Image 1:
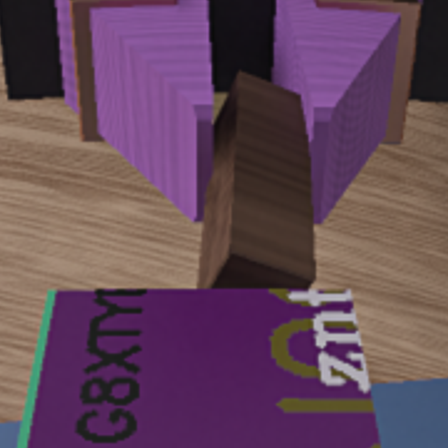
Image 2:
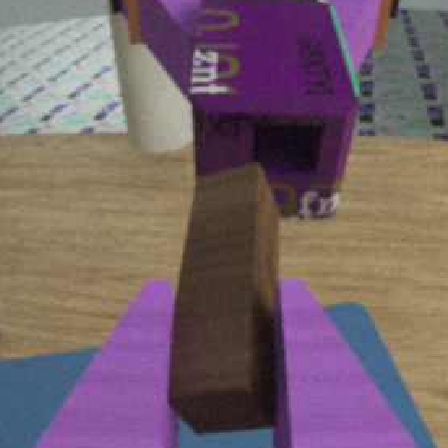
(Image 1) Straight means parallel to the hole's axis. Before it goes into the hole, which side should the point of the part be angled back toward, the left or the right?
It should be angled back toward the right.

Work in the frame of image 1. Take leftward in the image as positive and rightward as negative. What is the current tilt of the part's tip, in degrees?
4°

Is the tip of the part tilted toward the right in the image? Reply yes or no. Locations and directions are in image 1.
no

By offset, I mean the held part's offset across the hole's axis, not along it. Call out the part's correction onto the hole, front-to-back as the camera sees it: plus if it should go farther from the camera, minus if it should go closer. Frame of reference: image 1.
-1 mm

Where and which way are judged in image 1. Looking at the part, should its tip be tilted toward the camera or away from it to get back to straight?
toward

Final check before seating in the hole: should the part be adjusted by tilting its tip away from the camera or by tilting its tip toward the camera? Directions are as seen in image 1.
It should be adjusted by tilting its tip 6° toward the camera.

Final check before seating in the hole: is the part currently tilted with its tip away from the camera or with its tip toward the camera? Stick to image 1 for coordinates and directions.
It is tilted with its tip 6° away from the camera.

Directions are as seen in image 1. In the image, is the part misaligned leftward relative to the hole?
No

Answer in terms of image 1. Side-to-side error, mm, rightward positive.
8 mm
